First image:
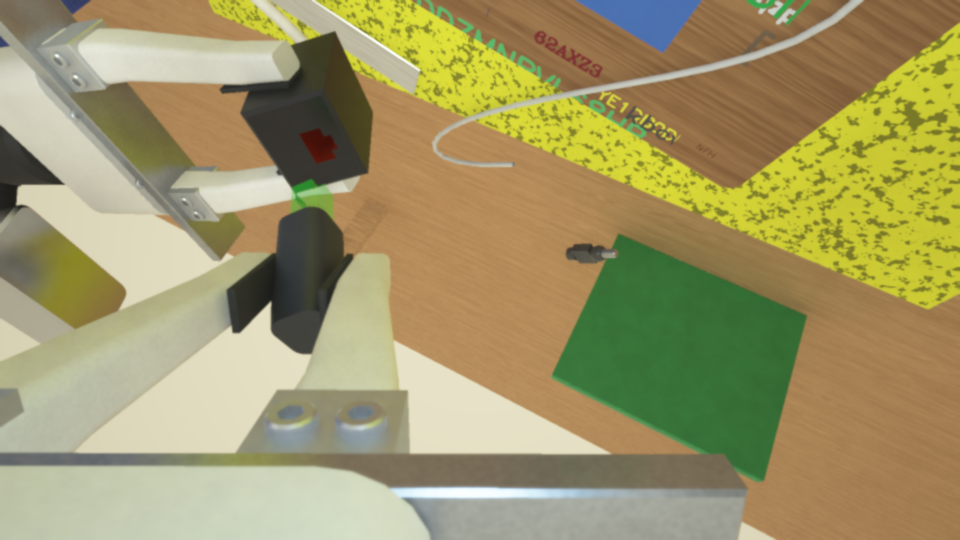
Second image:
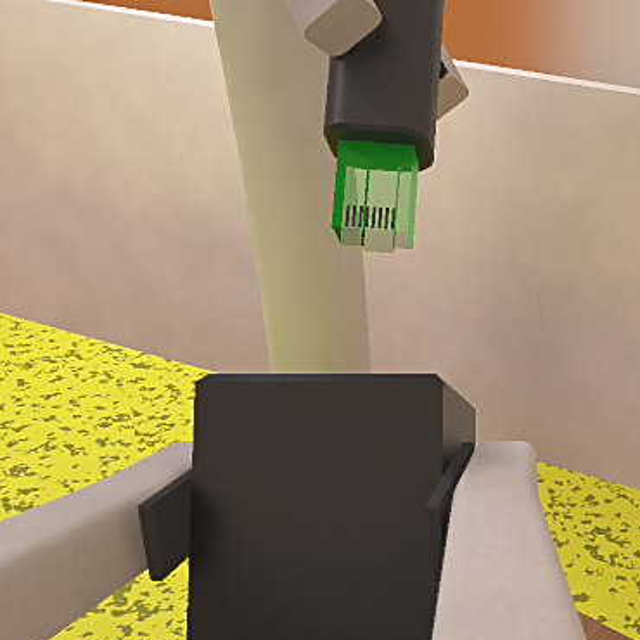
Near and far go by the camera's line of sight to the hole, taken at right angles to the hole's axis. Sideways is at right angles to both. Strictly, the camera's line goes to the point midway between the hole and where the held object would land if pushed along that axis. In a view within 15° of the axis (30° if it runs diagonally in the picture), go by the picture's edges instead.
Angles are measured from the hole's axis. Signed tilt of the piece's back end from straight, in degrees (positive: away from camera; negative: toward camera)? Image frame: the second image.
+5°
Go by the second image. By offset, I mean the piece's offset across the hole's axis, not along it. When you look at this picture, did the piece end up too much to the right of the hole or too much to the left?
right
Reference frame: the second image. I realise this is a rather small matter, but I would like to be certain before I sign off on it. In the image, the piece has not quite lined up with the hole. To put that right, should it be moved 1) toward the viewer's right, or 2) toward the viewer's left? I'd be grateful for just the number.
2
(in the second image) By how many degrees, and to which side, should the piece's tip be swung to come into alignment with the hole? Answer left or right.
3 degrees, right
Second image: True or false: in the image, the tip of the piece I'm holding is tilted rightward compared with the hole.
False
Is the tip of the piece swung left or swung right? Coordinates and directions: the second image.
It's swung left.
